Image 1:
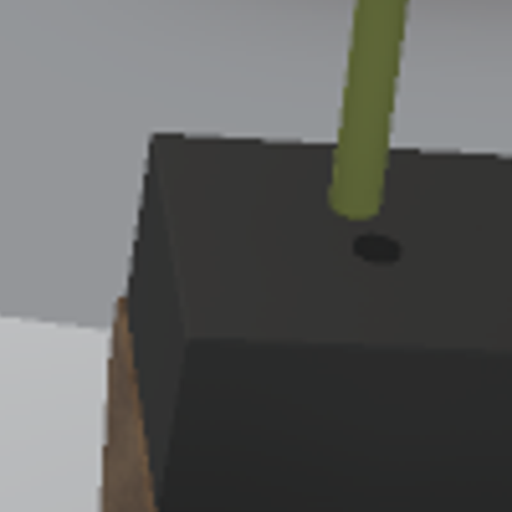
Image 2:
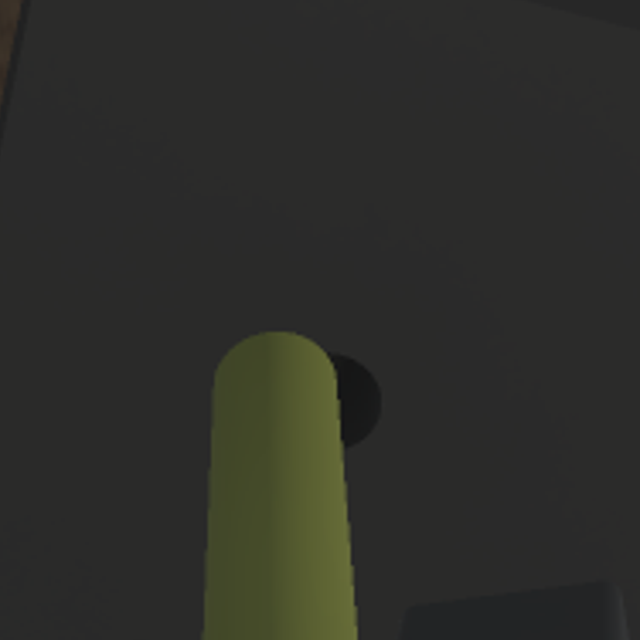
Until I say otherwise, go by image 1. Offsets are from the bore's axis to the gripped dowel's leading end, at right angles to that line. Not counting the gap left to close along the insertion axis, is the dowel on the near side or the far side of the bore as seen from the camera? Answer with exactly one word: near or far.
near
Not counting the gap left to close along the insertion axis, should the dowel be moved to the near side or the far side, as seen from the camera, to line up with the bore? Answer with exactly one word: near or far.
far
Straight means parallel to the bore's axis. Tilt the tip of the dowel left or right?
Left
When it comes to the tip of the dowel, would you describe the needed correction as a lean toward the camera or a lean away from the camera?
Away
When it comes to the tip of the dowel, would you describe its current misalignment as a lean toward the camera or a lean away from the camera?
Toward
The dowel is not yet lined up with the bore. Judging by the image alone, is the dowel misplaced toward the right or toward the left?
Toward the left
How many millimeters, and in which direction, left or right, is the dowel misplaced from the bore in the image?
5.0 mm, left
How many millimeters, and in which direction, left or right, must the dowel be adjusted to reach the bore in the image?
5.0 mm, right
